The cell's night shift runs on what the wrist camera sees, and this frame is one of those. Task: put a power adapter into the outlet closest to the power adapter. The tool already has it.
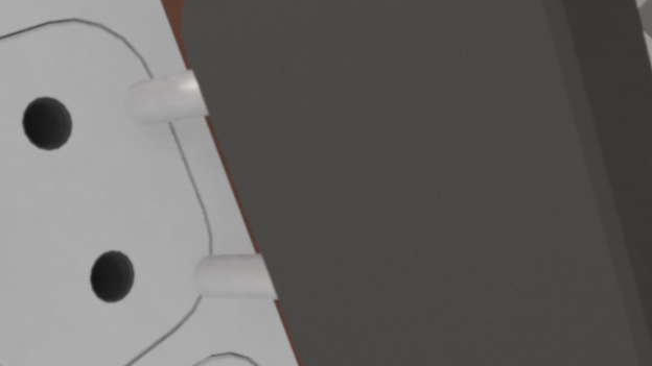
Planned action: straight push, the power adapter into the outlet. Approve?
Yes. It's lined up and straight, so guide it straight in.
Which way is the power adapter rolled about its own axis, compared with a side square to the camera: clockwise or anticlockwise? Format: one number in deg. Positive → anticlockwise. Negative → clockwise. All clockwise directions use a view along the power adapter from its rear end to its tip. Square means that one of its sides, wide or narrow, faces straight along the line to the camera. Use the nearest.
20
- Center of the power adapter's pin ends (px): (173, 192)
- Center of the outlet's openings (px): (81, 201)
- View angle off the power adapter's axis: 39 degrees
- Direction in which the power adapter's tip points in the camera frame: [-0.79, 0.11, 0.60]
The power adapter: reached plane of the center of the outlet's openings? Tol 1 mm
No
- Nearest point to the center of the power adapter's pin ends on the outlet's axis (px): (174, 192)
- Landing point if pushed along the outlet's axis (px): (80, 201)
